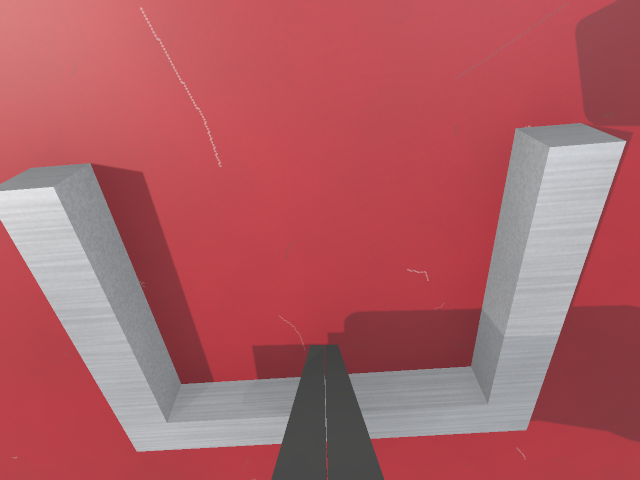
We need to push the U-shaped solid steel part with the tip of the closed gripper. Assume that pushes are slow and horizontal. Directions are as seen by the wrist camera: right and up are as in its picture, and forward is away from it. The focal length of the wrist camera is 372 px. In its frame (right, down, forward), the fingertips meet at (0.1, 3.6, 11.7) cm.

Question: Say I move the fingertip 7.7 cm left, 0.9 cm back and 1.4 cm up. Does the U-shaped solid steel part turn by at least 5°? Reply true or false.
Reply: false

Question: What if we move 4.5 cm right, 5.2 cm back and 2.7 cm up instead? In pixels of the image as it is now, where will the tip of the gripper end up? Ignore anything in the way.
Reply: (582, 290)

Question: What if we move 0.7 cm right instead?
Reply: (346, 353)

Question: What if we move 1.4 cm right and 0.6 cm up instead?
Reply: (368, 335)
